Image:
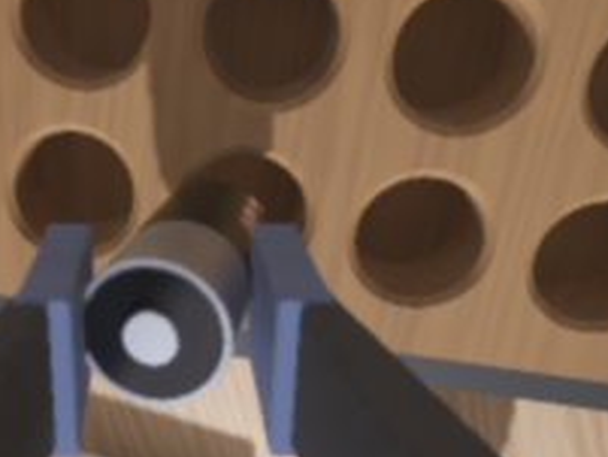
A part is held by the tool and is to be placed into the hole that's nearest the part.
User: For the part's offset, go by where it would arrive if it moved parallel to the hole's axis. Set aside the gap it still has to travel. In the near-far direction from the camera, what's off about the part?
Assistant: It's too far from the camera.
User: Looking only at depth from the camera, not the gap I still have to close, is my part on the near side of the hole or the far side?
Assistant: It's on the far side.
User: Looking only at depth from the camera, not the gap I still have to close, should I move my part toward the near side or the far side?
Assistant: Toward the near side.
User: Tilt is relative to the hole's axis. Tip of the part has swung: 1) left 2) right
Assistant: 2
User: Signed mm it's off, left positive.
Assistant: 6.5 mm
